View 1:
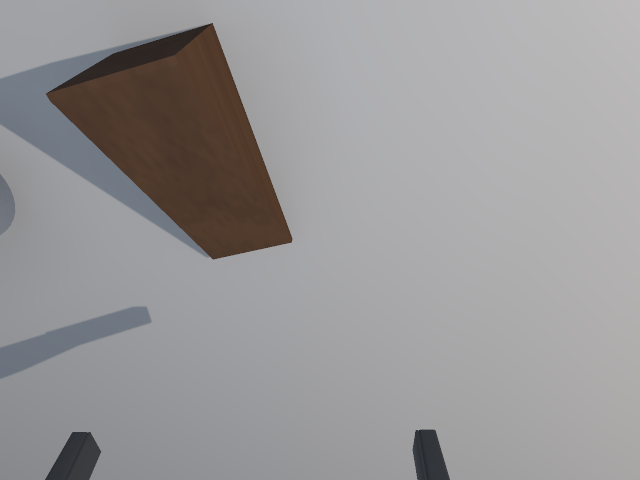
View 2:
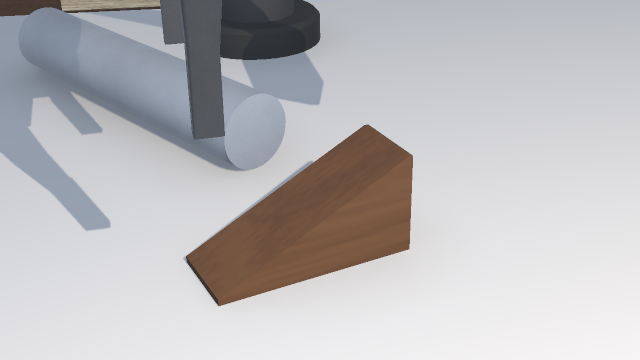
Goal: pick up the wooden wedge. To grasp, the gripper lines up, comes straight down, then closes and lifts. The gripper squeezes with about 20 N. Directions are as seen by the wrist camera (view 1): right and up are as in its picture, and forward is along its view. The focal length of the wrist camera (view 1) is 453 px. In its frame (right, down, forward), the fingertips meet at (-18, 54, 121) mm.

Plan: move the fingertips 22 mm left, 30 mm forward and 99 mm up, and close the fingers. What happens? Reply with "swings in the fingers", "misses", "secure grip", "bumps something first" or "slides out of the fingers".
secure grip

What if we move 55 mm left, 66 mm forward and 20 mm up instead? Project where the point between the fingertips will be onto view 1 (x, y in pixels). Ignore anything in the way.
(145, 320)
